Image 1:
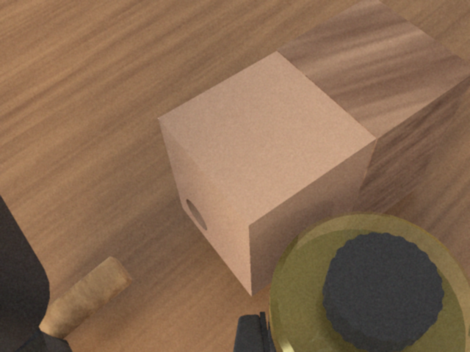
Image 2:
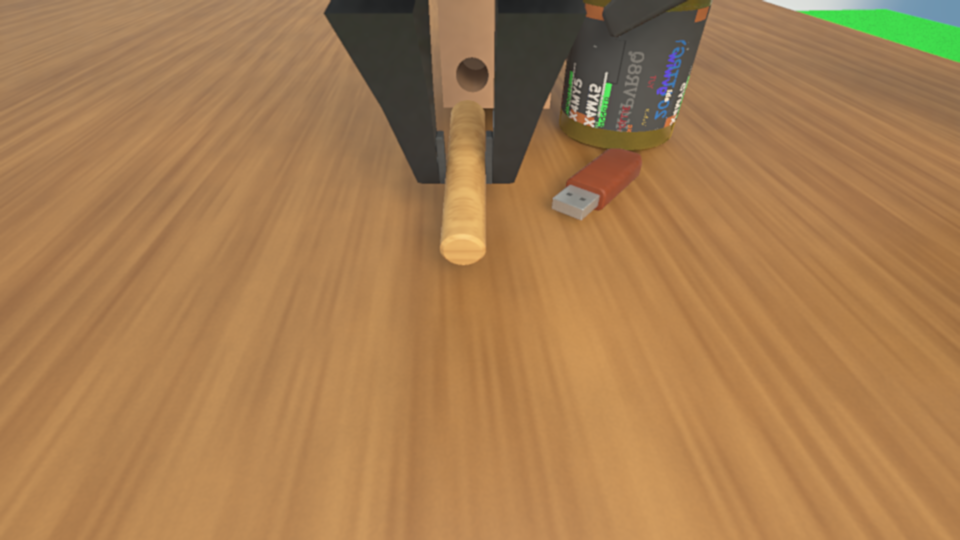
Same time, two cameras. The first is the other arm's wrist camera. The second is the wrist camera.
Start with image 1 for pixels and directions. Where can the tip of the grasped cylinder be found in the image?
(122, 268)

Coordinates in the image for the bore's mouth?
(196, 214)

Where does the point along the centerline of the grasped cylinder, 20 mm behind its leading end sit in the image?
(77, 304)

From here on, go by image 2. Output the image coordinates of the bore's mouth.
(472, 75)

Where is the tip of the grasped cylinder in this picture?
(468, 114)

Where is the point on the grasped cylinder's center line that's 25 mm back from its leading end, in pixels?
(466, 156)

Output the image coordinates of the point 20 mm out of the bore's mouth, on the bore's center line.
(470, 91)

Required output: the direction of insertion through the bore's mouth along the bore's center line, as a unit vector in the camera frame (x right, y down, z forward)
[0.03, -0.67, 0.75]

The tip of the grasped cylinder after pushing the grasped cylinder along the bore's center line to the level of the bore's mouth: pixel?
(472, 85)

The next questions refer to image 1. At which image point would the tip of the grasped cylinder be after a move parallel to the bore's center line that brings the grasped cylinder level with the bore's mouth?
(197, 219)

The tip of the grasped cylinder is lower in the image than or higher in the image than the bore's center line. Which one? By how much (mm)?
lower, 1.7 mm

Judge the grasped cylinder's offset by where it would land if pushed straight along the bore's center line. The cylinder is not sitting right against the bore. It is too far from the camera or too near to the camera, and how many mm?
Too far from the camera, by 3.8 mm.

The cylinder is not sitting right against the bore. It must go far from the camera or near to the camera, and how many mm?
Near to the camera, by 3.8 mm.

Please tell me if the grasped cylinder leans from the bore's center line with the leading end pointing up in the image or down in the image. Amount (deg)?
up, 6°

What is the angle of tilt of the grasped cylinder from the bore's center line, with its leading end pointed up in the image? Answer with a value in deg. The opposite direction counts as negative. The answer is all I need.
6

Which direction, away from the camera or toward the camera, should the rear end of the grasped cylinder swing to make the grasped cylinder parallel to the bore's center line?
toward

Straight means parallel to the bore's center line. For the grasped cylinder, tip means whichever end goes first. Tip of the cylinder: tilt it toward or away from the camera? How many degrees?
Away, 9°
